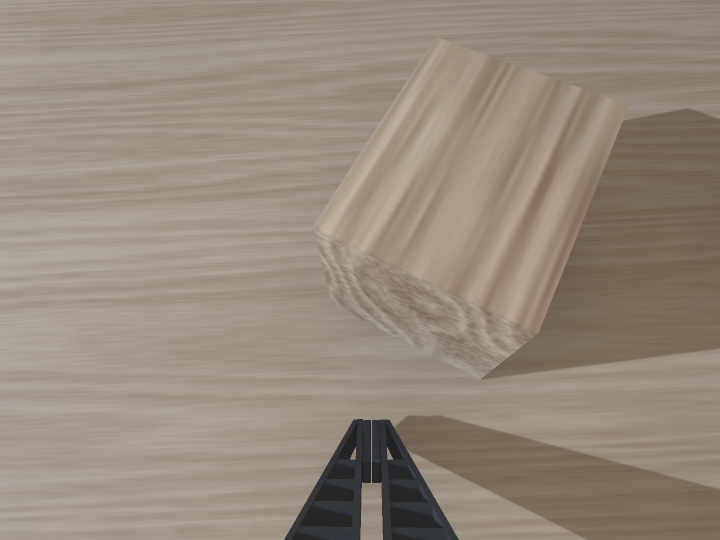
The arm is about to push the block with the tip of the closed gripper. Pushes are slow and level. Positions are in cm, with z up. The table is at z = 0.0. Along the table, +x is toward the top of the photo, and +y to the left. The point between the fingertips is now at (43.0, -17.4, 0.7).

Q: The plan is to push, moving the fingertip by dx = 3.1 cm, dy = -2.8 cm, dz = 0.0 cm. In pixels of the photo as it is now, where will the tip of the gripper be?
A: (457, 329)

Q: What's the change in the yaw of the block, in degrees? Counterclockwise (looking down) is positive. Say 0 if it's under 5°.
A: 12

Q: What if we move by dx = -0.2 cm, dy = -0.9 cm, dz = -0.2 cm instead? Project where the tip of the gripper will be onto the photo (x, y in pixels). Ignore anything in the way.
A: (401, 438)
